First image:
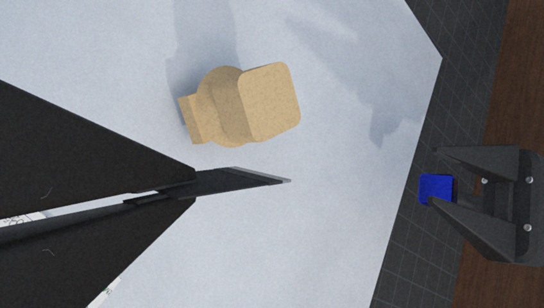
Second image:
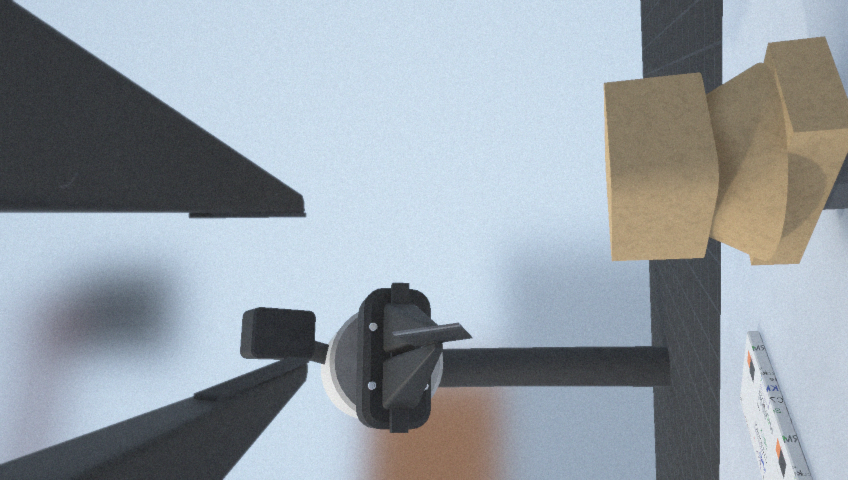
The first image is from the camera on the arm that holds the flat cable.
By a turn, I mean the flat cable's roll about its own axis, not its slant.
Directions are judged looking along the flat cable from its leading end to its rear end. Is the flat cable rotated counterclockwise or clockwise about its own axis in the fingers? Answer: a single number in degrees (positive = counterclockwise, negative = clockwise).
7
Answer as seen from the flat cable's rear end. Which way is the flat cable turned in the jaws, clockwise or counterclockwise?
clockwise
